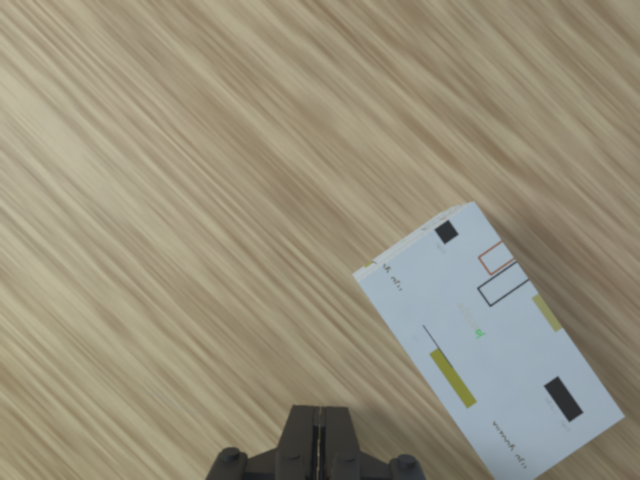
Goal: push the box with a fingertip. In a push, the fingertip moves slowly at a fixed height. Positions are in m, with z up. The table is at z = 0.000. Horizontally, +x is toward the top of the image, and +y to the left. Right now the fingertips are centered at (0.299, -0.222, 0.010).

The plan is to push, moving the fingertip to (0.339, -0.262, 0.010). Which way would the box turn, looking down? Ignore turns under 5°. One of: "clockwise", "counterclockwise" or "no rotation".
clockwise

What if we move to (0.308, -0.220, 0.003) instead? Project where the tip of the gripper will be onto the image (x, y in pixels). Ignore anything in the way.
(313, 405)

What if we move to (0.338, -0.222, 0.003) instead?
(319, 321)
